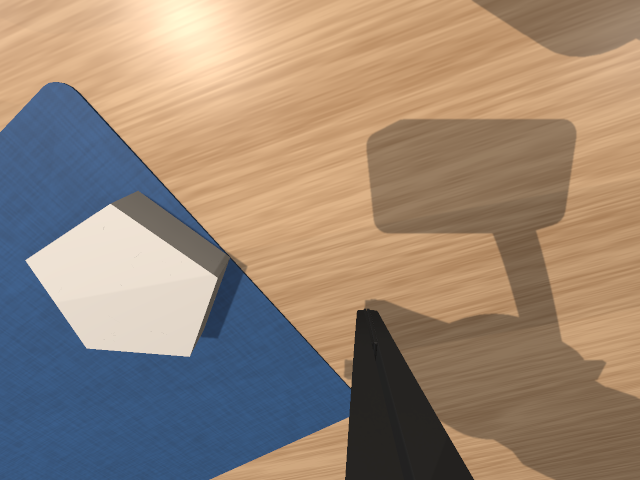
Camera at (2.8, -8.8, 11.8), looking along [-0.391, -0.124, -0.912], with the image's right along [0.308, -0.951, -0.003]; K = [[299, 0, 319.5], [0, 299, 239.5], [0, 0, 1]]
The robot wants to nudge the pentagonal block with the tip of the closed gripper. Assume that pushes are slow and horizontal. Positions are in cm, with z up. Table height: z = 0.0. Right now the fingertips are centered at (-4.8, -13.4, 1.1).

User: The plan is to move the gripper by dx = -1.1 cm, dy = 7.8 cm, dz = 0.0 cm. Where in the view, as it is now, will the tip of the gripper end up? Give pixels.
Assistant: (185, 292)

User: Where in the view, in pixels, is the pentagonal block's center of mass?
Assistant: (139, 282)

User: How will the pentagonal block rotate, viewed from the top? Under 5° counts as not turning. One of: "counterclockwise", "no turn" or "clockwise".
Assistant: no turn

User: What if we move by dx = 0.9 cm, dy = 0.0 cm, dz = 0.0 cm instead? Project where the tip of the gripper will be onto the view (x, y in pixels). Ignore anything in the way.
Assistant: (373, 302)

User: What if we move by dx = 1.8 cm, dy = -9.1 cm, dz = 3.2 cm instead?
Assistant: (629, 398)
